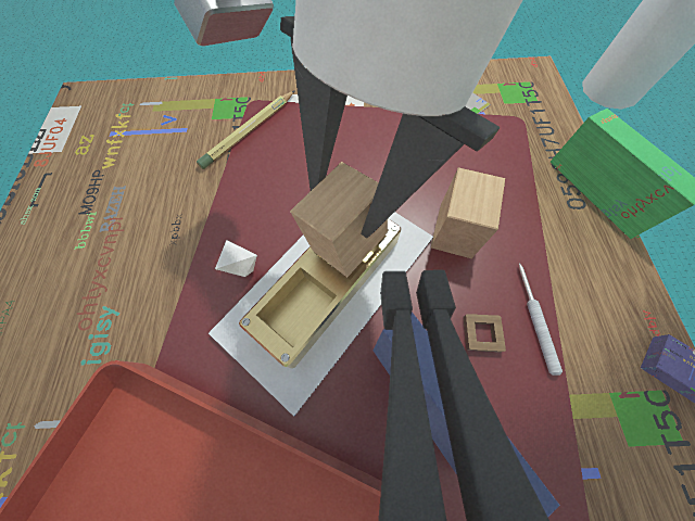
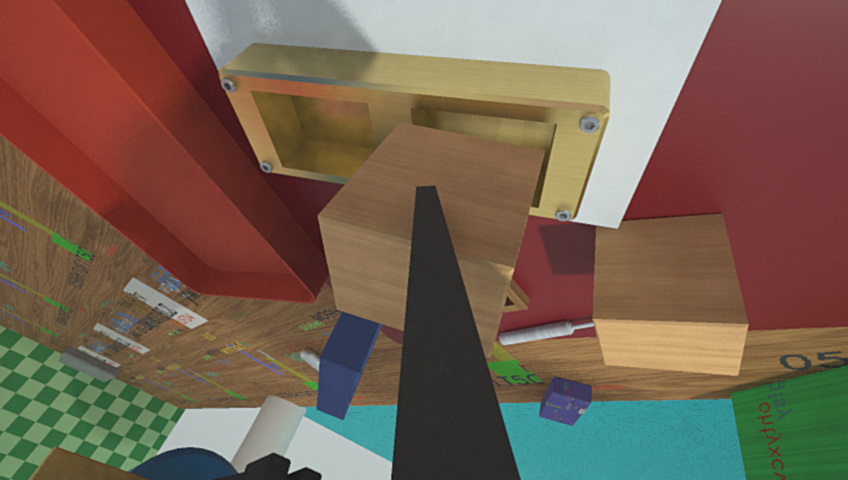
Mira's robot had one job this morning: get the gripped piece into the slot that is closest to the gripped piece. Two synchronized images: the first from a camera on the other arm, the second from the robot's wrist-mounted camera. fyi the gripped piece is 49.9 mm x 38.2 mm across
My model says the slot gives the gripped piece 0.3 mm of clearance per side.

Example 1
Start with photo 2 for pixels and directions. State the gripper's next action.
Swing the gripped piece's back end 4° right and 7° away from the camera, pivoting on its leading end. Turn it 3° counterclockwise, as seen from its back end. Move the gripped piece 2.3 mm right and 2.3 mm towards the camera. Then slide it straight in.
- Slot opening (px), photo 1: [350, 244]
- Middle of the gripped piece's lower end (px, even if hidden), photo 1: [350, 241]
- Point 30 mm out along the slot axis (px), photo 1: [350, 226]
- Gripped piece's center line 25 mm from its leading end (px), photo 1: [345, 224]
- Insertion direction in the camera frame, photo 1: [0.02, 0.39, 0.92]
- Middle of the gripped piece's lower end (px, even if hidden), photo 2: [464, 182]
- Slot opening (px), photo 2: [478, 160]
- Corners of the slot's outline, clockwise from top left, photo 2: [410, 107], [557, 123], [538, 208], [418, 189]
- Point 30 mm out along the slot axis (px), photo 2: [459, 216]
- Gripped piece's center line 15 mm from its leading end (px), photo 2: [452, 205]
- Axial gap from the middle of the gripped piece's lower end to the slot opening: 10.8 mm
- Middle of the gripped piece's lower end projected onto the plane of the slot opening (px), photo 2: [471, 163]
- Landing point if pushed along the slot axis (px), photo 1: [350, 247]
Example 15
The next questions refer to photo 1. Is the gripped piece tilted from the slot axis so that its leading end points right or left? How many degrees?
8° right
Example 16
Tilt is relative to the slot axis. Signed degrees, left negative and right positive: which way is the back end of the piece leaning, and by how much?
-8°
